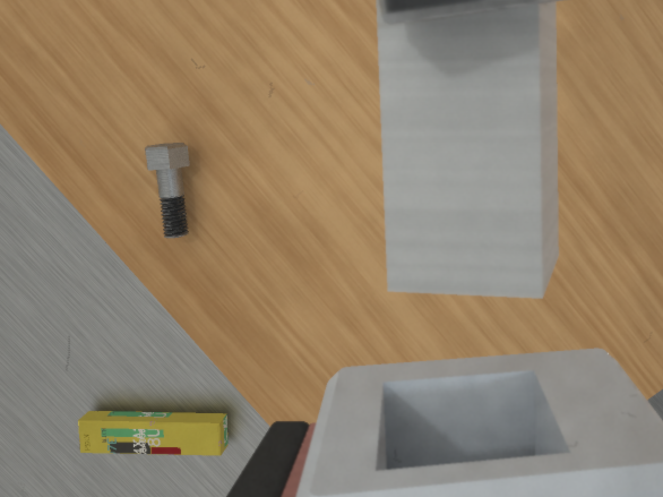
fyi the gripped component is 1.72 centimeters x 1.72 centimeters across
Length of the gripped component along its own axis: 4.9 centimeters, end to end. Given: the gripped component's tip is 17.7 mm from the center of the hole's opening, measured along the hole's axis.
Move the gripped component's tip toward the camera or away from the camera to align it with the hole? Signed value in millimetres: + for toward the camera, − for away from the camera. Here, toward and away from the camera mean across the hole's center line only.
0.2

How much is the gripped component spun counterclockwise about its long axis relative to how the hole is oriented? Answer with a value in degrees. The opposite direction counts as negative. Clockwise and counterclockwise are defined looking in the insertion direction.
-19

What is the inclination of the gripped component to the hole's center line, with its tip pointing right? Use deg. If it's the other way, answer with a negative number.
0

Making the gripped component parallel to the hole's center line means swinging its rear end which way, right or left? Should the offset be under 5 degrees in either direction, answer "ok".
ok

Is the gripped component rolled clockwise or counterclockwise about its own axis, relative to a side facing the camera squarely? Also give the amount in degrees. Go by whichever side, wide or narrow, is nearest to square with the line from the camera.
clockwise, 13 degrees

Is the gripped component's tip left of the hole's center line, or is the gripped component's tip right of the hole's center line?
right

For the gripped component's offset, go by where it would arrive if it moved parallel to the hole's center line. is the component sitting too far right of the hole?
yes

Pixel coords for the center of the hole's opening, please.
(466, 413)

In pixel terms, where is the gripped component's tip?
(480, 272)

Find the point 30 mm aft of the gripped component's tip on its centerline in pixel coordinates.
(474, 19)

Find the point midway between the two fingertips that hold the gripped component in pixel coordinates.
(478, 21)

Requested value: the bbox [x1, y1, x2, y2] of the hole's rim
[375, 370, 570, 470]

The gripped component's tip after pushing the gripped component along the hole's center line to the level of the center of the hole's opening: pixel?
(483, 412)

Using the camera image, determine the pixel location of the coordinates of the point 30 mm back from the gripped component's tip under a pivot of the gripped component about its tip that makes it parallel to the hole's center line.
(474, 19)
